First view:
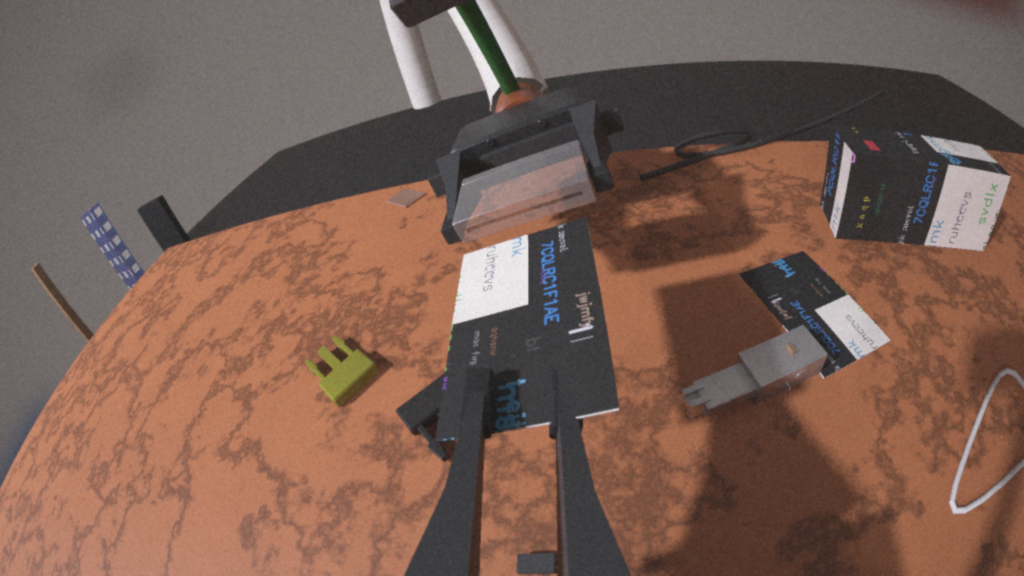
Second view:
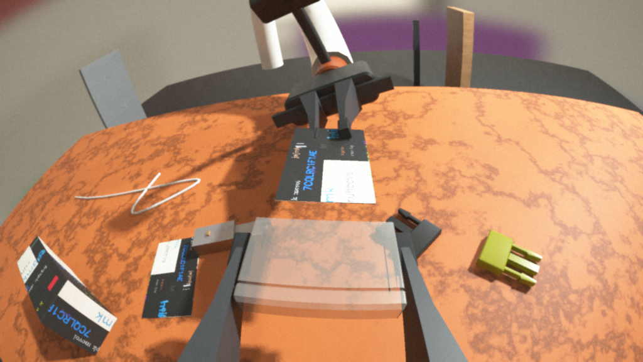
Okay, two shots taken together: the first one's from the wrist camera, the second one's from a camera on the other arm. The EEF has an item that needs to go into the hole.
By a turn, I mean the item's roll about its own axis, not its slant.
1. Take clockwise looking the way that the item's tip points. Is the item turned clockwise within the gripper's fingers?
no
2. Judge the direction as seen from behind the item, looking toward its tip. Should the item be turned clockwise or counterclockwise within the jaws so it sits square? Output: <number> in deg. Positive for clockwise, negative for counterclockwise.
22
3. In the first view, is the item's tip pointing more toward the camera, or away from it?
away
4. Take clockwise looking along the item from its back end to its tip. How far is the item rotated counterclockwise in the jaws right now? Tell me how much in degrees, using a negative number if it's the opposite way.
22
